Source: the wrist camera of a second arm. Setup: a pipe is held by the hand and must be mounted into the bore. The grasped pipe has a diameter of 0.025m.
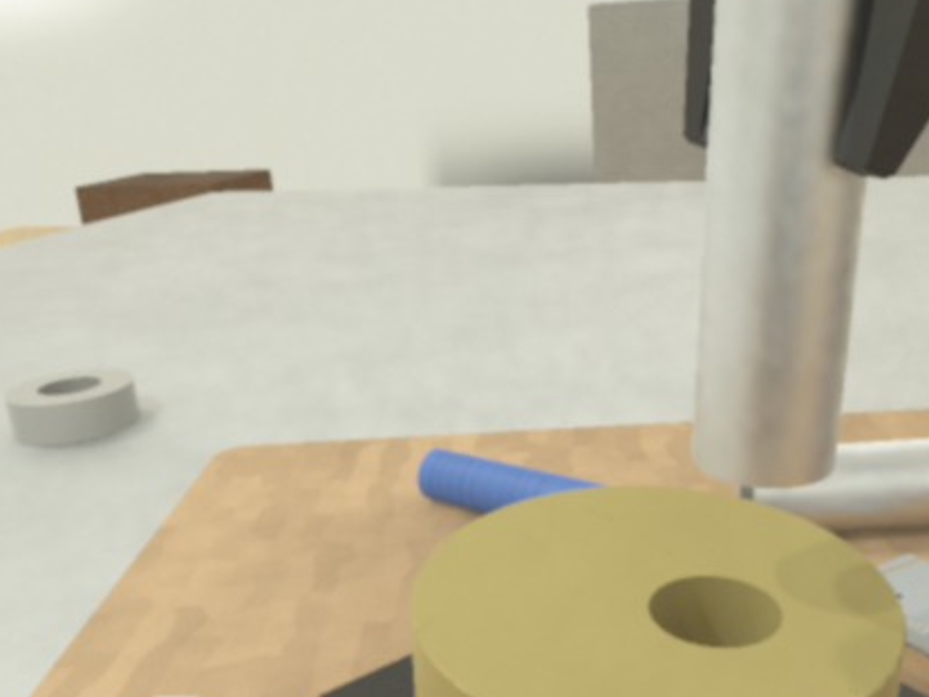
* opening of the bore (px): (714, 610)
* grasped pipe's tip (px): (762, 458)
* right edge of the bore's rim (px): (782, 617)
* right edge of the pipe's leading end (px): (834, 463)
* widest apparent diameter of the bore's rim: 135 px
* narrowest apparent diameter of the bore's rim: 71 px
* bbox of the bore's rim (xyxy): [648, 576, 782, 648]
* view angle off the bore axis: 58 deg
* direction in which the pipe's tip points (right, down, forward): [0.02, 0.92, 0.40]
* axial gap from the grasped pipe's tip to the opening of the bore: 32.8 mm
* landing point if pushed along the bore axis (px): (749, 615)
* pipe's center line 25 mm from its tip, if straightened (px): (773, 322)
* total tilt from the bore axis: 0 deg
